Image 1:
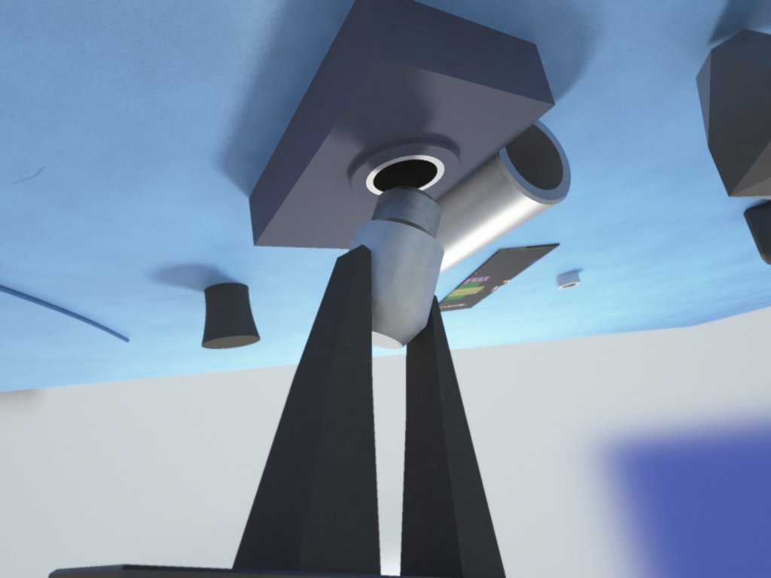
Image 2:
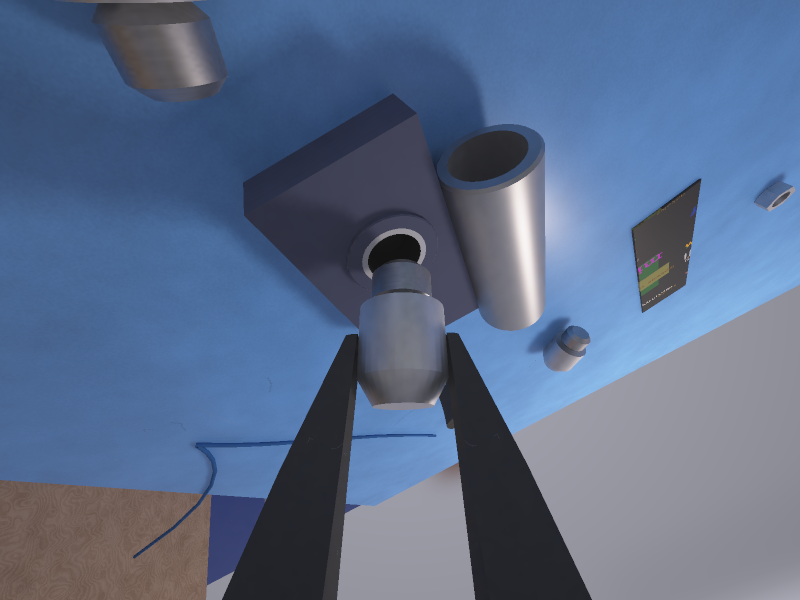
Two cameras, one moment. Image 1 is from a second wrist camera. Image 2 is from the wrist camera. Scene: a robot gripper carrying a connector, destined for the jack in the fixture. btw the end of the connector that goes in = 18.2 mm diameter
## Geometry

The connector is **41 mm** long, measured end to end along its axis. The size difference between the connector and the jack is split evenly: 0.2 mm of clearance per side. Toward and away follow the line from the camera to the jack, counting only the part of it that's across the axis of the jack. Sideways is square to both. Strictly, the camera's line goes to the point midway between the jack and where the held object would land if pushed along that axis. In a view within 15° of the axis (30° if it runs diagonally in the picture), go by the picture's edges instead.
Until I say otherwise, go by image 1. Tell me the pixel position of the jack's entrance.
(405, 177)
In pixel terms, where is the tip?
(412, 199)
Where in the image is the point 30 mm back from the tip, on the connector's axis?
(383, 299)
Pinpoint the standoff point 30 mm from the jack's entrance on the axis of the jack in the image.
(426, 277)
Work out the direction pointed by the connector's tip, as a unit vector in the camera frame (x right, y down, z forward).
[0.26, -0.91, 0.32]
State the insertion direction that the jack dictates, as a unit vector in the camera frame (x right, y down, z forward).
[-0.17, -0.95, 0.27]
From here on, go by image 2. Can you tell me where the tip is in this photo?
(401, 269)
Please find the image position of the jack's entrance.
(394, 257)
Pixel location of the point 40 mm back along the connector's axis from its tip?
(403, 403)
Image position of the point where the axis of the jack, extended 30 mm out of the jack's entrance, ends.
(430, 324)
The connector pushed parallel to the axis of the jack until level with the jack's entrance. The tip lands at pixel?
(393, 255)
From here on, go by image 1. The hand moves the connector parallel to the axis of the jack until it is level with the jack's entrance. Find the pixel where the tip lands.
(407, 175)
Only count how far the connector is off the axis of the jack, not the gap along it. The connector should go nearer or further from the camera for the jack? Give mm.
Further, 0.9 mm.
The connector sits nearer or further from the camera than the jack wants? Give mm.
Nearer, 0.9 mm.
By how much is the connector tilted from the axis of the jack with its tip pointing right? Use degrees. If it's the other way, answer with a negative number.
25
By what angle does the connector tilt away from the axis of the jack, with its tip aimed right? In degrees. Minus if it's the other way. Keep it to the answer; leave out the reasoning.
25
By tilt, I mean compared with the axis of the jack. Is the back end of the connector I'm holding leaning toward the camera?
Yes.
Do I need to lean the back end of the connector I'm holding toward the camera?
No.
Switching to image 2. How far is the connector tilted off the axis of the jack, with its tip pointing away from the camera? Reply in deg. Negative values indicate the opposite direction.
-11
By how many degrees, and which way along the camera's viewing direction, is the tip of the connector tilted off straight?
11° toward the camera
